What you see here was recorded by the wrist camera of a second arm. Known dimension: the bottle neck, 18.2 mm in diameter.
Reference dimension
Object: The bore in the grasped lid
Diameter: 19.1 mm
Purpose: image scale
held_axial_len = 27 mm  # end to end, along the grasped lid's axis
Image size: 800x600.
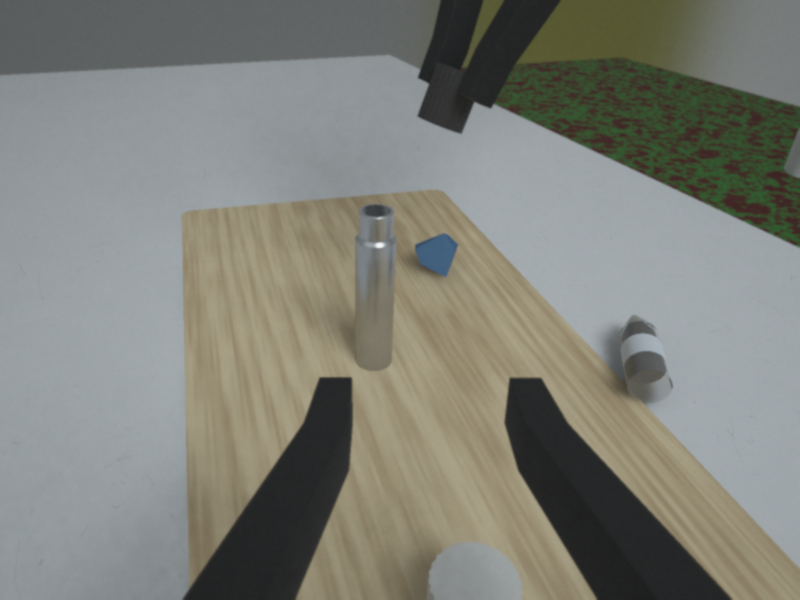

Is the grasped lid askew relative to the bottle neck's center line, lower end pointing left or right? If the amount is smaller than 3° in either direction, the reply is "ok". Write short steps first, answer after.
Lower end at [439, 124]
20 mm back along its center line: [454, 85]
If it were straight, that would be at [442, 84]
The difference has a component of 12.6 px right
At about 2.03 px/mm, that's 12.6 / 2.03 = 6.2 mm
Its rear end leans asin(6.2 / 20) = 18° that way, so its lower end points left
Answer: left
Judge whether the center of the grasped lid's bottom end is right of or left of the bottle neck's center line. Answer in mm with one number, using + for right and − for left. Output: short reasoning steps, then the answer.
Lower end at [439, 124], bottle neck at [376, 210]
Gap along the axis ≈ 37.6 mm
Pushed straight on, it lands at [434, 194]
Its miss has a component of 57.3 px right
Scale that way ≈ 1.9 px/mm
Offset = 57.3 / 1.9 = 30.2 mm
Answer: 30.2
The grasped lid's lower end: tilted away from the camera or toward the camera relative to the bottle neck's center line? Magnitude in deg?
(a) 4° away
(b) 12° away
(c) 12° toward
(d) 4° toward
c
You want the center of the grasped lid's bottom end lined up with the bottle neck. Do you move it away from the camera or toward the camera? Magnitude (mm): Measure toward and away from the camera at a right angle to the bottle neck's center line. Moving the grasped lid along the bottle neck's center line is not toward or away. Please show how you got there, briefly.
Lower end at [439, 124], bottle neck at [376, 210]
Gap along the axis ≈ 37.6 mm
Pushed straight on, it lands at [434, 194]
Its miss has a component of 18.9 px away from the camera
Scale that way ≈ 0.76 px/mm
Offset = 18.9 / 0.76 = 24.9 mm
Answer: toward, 24.9 mm
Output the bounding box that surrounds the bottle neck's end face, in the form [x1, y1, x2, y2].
[358, 203, 394, 218]
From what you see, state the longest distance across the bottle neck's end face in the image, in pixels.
36 px
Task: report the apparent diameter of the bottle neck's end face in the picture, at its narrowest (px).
15 px
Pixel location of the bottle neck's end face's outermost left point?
[358, 209]
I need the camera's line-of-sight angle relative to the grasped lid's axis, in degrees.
87°
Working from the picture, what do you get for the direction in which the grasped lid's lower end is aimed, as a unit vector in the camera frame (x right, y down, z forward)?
[-0.35, 0.87, 0.34]
